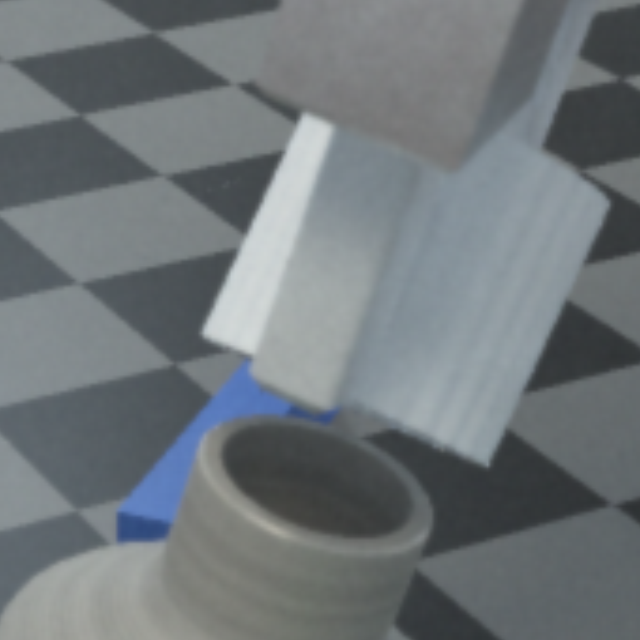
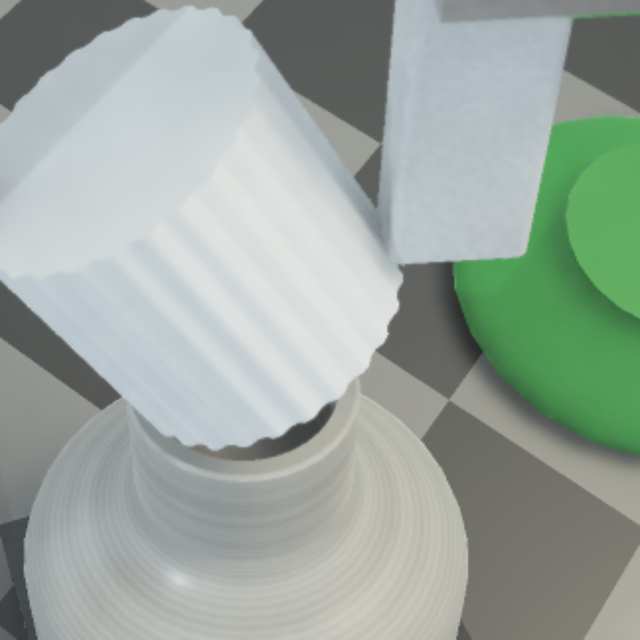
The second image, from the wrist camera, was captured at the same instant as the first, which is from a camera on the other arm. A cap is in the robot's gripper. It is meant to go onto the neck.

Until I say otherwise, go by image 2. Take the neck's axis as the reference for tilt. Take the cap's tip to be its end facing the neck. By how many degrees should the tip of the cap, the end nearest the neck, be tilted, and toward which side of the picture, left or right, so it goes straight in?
29° to the left
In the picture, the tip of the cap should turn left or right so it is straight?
left
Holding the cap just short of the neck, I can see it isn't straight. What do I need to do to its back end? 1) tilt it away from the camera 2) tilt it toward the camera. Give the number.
1
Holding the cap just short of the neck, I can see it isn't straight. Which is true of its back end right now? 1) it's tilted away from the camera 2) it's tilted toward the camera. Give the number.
2
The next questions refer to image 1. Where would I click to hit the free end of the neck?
[317, 479]
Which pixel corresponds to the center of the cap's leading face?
[343, 400]
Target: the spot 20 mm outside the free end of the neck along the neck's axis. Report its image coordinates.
[376, 320]
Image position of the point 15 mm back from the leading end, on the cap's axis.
[404, 269]
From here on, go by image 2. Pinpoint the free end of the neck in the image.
[242, 383]
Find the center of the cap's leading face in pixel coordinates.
[260, 315]
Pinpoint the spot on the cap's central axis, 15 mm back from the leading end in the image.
[187, 230]
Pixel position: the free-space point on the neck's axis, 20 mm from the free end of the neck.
[241, 256]
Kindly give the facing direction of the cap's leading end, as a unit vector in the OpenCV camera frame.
[0.53, 0.58, 0.62]
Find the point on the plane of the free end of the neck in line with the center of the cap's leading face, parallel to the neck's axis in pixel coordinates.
[260, 381]
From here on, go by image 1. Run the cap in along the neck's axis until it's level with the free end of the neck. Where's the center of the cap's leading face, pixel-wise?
[311, 487]
